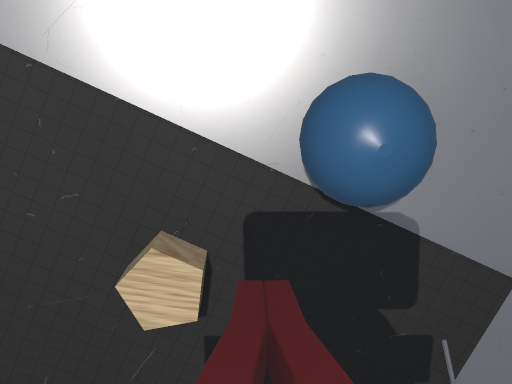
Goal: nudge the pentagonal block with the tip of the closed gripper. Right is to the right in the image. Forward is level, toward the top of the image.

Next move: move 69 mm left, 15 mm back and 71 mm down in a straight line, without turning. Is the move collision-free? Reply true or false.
true
